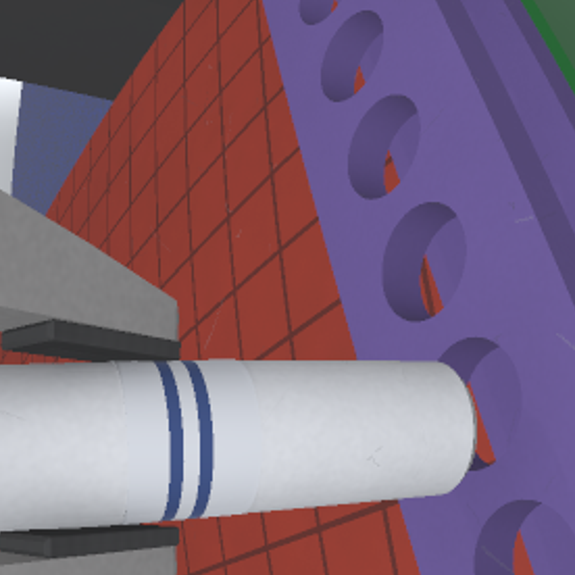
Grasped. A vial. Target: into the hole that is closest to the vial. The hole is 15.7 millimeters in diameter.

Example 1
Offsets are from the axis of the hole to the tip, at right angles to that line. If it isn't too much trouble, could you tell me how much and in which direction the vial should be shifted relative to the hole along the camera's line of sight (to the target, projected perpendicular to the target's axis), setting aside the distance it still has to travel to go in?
1.4 mm away from the camera
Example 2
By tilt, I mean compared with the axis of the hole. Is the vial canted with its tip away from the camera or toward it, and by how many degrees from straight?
Tip toward the camera, 10°
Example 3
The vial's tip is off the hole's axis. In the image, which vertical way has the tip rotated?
Up
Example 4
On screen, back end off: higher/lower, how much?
Lower, 4°
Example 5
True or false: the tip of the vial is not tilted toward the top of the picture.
False
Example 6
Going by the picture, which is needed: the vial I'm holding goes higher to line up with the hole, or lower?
higher
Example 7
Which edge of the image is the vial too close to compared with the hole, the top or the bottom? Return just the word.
bottom
